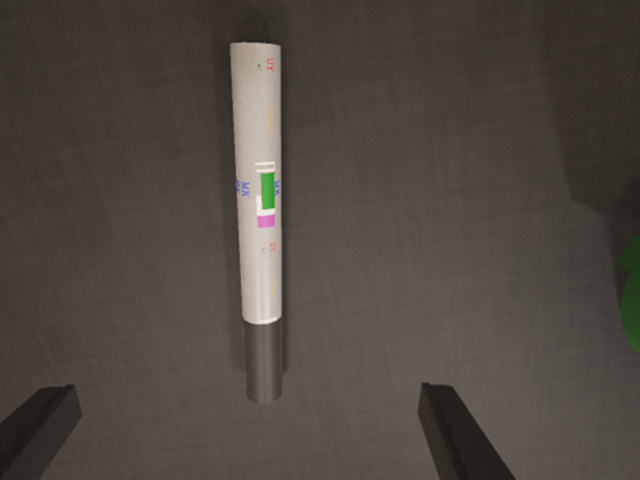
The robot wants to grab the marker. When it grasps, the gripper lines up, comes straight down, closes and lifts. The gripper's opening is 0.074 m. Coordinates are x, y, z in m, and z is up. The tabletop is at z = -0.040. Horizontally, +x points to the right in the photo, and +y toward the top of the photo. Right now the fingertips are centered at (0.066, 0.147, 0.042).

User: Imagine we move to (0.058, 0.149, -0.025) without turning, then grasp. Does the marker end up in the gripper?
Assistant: No.
